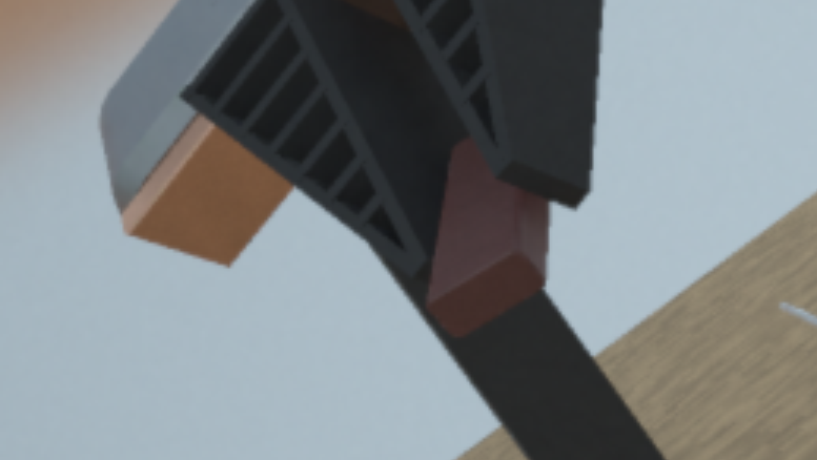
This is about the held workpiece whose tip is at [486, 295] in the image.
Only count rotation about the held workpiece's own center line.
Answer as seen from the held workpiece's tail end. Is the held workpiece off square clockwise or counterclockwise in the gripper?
Counterclockwise
